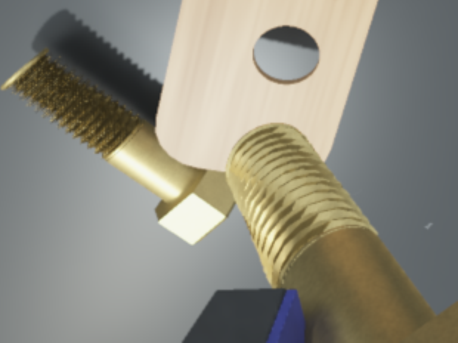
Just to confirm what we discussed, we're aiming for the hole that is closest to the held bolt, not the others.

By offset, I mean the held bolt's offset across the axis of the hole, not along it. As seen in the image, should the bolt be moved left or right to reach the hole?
Left

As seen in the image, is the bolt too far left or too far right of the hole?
Too far right

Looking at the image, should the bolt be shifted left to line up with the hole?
Yes

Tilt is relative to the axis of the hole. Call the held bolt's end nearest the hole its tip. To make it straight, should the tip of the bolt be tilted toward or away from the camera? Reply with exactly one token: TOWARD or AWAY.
TOWARD

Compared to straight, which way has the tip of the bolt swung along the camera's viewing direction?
Away from the camera

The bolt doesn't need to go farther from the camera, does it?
No, it doesn't.

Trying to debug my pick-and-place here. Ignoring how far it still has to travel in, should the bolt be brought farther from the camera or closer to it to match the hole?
Closer

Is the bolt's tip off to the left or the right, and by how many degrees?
The left, 19.9°
